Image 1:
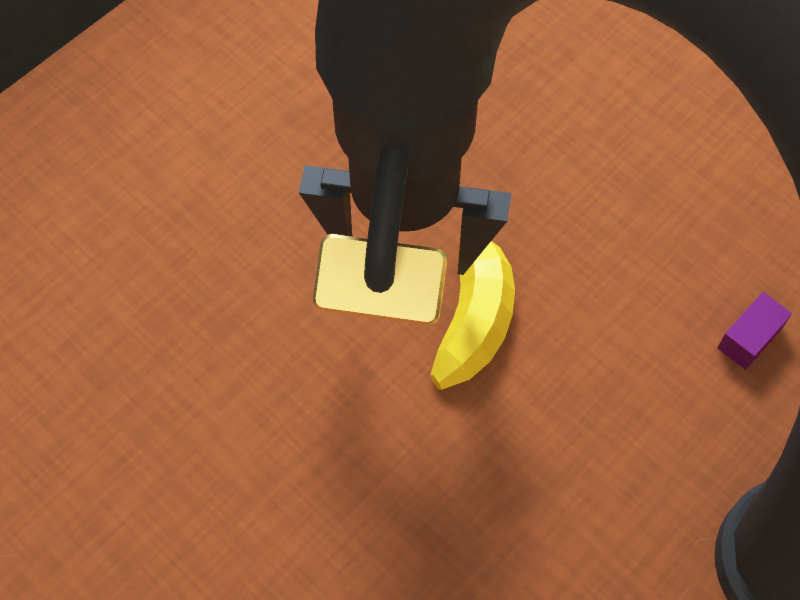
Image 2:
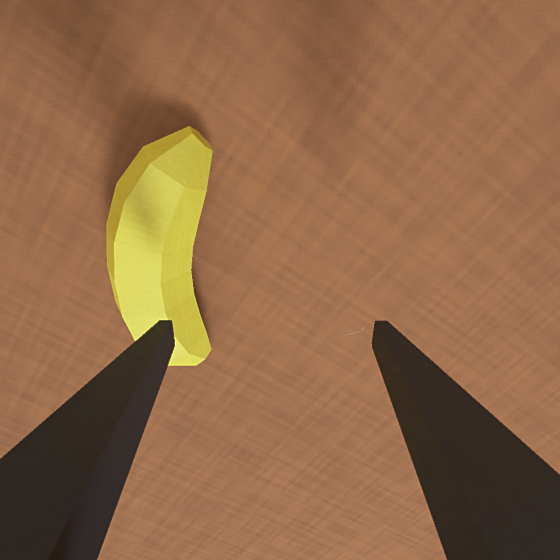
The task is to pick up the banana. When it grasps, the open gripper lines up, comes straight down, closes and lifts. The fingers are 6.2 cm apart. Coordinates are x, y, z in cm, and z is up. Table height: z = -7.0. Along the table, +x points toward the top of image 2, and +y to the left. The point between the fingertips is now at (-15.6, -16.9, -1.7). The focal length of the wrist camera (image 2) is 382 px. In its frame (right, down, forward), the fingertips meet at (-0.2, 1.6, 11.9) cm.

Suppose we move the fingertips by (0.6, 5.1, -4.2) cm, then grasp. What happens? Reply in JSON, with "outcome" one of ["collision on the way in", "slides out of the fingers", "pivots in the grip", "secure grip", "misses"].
{"outcome": "secure grip"}

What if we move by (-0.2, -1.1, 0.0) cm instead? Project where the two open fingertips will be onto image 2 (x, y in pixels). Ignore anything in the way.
(209, 336) and (406, 336)

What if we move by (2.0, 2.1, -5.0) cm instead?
(145, 222) and (298, 223)

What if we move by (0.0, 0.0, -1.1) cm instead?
(181, 313) and (365, 313)

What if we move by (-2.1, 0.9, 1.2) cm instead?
(141, 412) and (344, 412)
